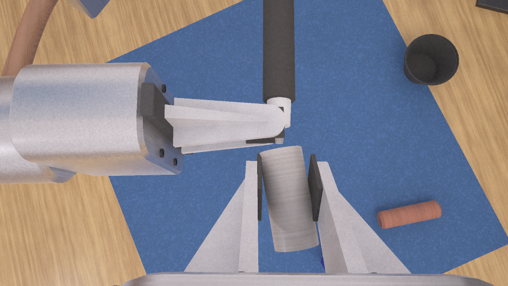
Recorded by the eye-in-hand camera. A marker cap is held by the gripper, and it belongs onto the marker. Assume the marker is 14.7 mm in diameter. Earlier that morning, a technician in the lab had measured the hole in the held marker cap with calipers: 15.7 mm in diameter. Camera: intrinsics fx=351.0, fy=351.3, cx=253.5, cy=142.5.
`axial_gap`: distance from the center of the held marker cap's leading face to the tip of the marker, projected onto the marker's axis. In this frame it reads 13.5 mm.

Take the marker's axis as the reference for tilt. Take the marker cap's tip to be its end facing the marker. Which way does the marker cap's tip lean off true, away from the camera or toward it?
Toward

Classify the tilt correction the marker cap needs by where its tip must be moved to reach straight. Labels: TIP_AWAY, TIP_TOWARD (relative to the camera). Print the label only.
TIP_AWAY

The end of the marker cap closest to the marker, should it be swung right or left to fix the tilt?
It should be swung right.

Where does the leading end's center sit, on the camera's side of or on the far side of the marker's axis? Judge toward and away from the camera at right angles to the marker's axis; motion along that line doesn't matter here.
camera's side
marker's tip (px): [279, 143]
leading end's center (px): [280, 150]
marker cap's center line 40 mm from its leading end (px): [296, 243]
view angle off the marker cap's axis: 83.9 deg
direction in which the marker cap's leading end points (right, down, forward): [-0.16, -0.98, 0.14]
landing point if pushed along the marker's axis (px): [279, 120]
